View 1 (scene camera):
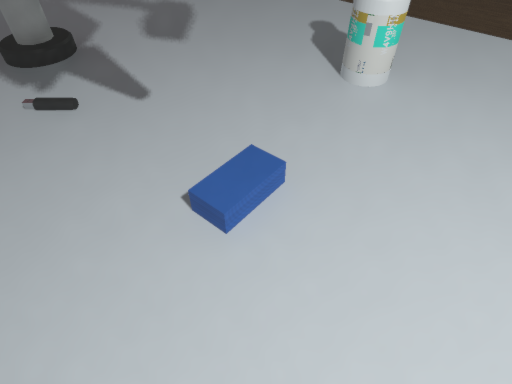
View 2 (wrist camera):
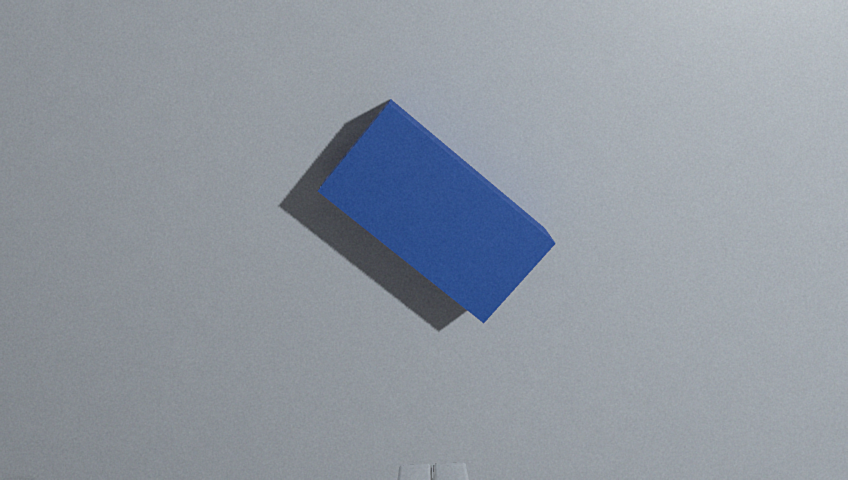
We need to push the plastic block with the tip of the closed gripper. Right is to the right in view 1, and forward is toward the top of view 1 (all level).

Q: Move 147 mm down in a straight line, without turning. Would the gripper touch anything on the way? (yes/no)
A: yes
